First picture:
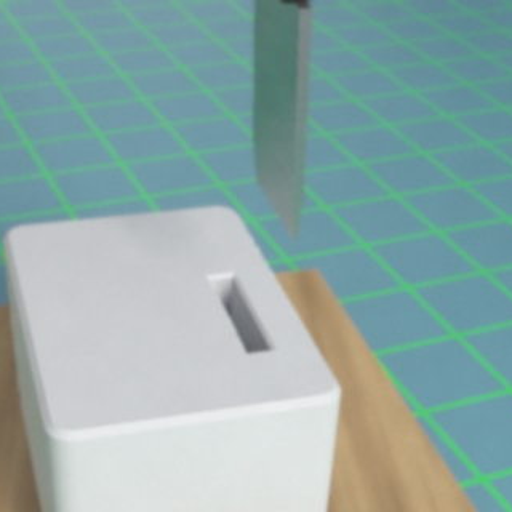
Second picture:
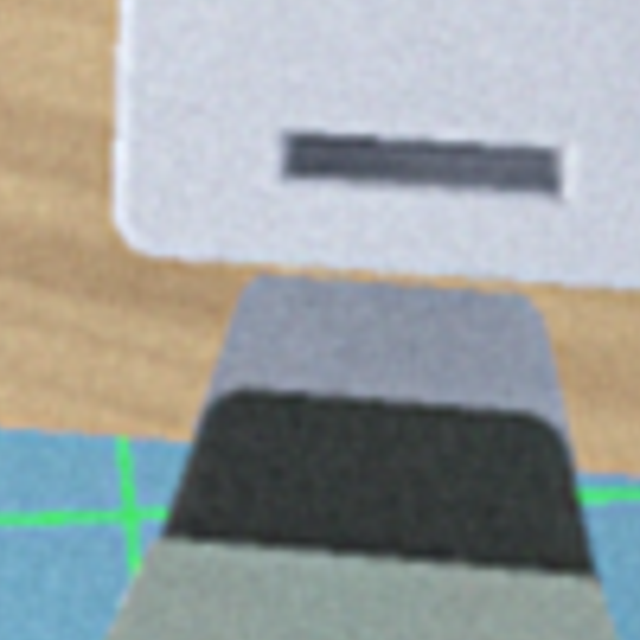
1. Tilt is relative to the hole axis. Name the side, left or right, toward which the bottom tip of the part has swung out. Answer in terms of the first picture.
right

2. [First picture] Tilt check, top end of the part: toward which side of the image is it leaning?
Left

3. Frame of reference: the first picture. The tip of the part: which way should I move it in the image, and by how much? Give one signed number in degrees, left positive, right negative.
2°

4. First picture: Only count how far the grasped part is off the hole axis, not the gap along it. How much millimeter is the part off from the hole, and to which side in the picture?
5.6 mm to the right

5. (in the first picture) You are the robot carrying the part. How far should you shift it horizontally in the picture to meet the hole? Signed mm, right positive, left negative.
-5.6 mm

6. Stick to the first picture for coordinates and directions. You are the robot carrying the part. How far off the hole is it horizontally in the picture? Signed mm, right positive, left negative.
+5.6 mm

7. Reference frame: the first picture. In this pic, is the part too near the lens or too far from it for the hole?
Too near

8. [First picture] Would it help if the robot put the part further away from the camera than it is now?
Yes
